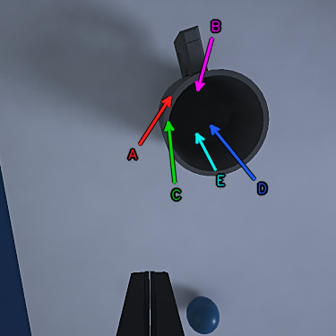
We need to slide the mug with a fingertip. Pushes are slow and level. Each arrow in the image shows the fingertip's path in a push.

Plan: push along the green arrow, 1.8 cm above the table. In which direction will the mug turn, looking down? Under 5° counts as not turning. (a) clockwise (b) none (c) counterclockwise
a
